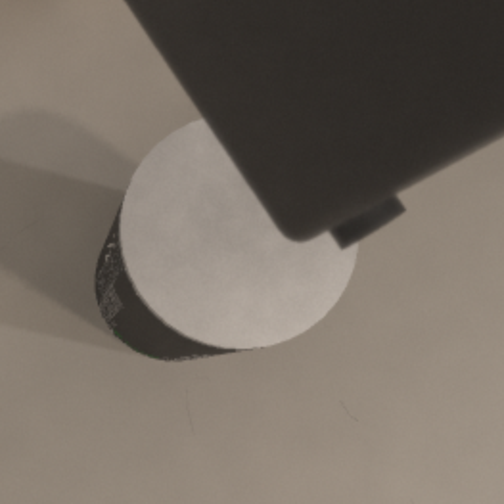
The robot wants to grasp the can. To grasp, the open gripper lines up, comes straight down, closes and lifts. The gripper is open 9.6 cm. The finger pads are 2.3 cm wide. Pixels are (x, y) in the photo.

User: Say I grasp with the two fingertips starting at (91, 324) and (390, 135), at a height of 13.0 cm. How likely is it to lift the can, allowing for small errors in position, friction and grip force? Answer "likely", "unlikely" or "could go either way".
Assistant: unlikely
